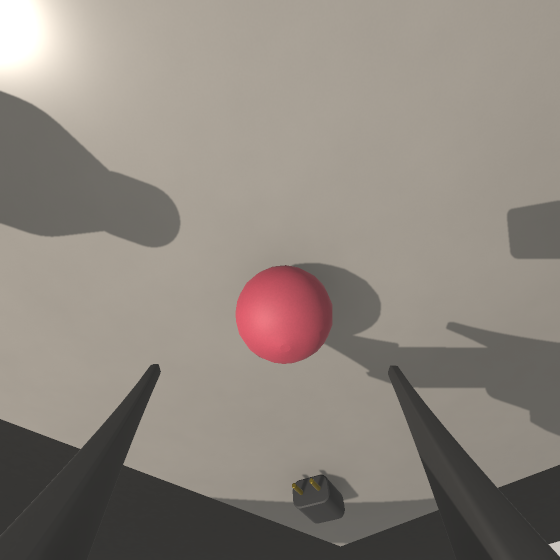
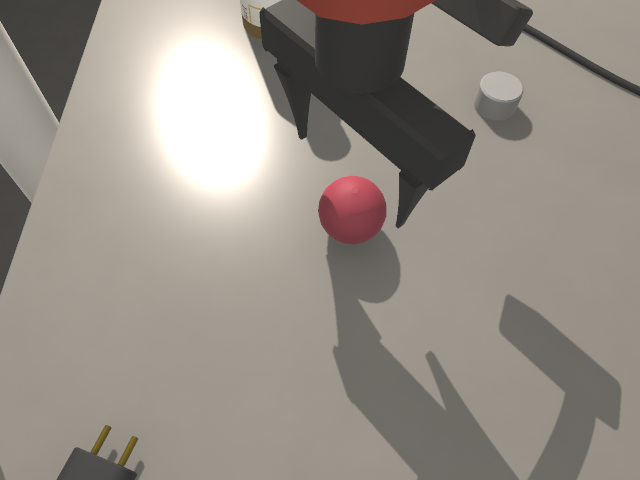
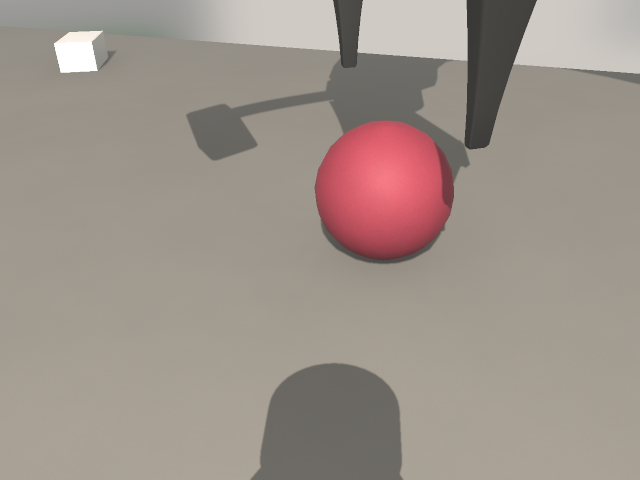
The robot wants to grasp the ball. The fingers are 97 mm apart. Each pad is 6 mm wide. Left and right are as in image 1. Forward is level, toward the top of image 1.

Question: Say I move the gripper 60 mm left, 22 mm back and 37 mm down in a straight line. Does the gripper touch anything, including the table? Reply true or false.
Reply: true
